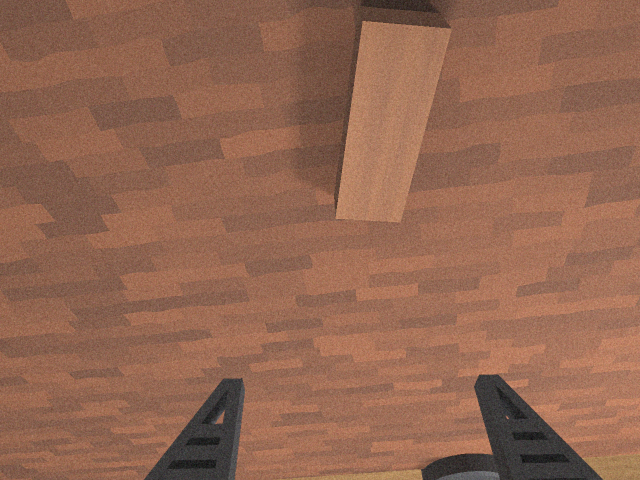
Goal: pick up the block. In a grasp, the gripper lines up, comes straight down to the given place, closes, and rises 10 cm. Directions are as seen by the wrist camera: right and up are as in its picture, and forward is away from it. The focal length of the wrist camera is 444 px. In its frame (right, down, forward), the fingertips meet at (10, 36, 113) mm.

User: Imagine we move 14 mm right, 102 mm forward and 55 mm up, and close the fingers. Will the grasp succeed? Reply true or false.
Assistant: true

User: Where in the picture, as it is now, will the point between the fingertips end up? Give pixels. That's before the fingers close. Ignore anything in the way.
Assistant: (370, 200)

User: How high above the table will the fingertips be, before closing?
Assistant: 15 mm

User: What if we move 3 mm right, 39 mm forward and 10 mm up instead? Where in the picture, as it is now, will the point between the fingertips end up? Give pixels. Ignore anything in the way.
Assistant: (357, 315)

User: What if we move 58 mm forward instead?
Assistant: (346, 333)

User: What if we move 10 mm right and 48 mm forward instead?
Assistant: (375, 339)

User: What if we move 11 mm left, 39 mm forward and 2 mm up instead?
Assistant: (317, 339)

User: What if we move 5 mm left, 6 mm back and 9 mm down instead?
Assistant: (341, 426)

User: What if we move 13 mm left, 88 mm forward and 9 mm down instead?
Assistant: (314, 340)

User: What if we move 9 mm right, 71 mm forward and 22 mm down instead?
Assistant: (367, 381)

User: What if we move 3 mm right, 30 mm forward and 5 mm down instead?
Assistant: (362, 368)
